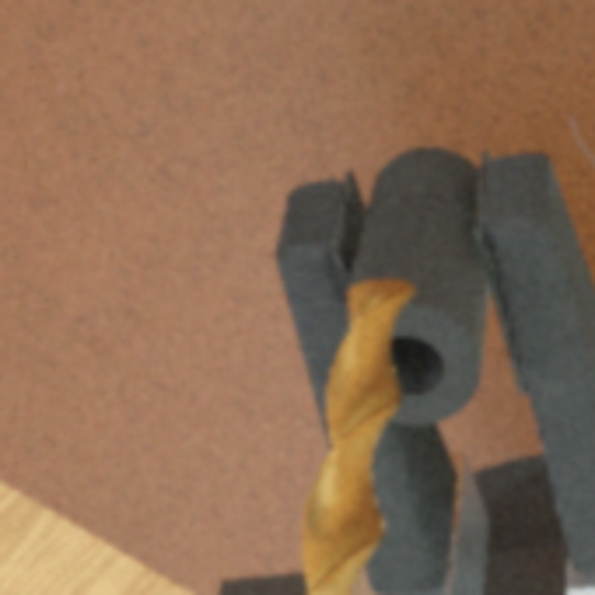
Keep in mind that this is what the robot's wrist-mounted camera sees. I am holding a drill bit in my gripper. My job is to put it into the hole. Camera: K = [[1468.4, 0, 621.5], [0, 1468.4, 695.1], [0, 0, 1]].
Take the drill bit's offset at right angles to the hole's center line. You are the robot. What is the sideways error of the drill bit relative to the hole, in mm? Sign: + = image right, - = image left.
-4.0 mm
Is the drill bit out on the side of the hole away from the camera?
No
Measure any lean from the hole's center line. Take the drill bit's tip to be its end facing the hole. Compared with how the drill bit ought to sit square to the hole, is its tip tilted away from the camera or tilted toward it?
Toward it
